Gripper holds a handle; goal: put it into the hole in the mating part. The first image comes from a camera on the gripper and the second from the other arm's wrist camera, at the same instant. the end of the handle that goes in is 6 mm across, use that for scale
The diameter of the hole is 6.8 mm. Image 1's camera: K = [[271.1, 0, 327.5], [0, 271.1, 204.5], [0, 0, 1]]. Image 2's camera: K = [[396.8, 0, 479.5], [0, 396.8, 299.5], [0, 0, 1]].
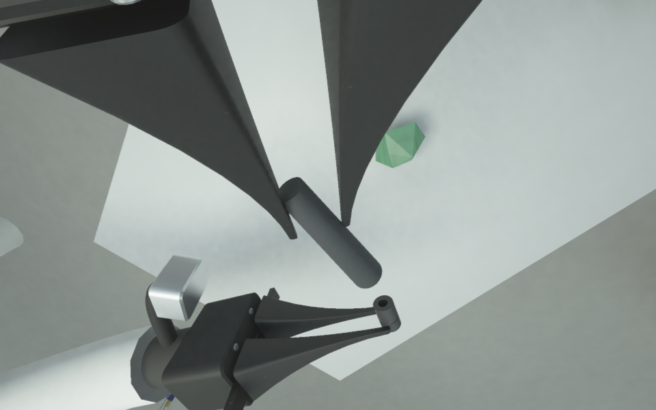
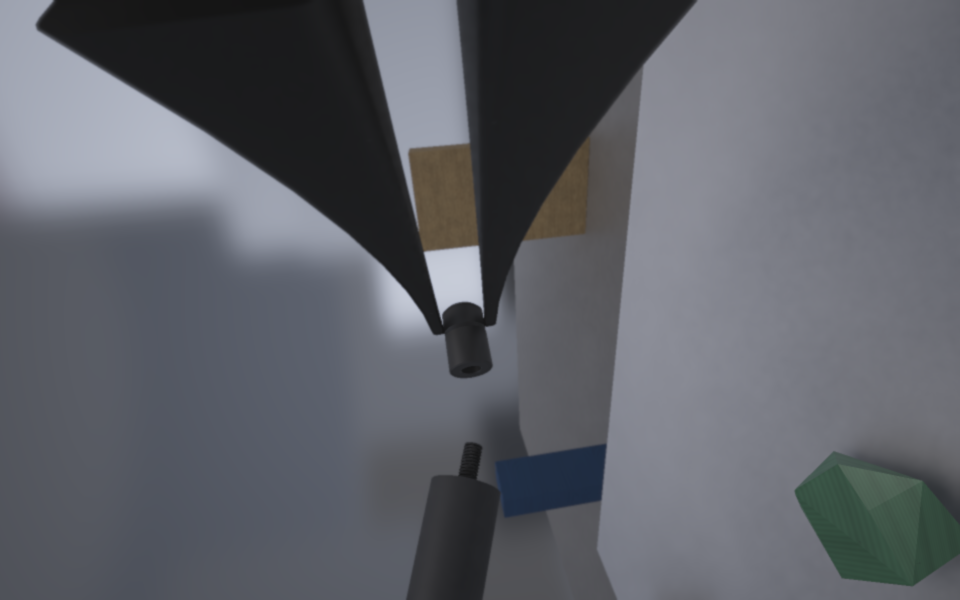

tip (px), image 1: (374, 281)
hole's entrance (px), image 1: (382, 302)
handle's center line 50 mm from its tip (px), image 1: (339, 243)
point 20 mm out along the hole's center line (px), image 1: (374, 282)
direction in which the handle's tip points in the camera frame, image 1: [0.50, 0.60, 0.63]
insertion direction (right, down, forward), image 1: [0.36, 0.84, 0.40]
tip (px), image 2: (473, 445)
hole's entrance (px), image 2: (471, 370)
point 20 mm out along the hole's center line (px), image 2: (481, 429)
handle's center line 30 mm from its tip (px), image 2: (452, 558)
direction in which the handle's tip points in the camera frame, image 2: [0.18, -0.77, 0.62]
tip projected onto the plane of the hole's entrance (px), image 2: (462, 372)
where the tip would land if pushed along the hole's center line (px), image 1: (384, 306)
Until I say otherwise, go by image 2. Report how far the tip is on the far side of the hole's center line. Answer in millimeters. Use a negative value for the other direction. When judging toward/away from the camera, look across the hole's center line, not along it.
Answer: 0.8
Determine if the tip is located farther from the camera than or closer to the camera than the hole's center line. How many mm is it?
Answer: farther, 0.8 mm
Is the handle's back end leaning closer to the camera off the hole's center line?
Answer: yes
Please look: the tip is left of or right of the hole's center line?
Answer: left
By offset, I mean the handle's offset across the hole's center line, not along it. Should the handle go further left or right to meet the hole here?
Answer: right
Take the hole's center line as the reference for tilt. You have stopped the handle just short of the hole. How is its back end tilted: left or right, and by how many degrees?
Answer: Left, 19.4°
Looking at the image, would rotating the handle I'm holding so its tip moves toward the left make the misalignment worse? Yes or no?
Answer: No
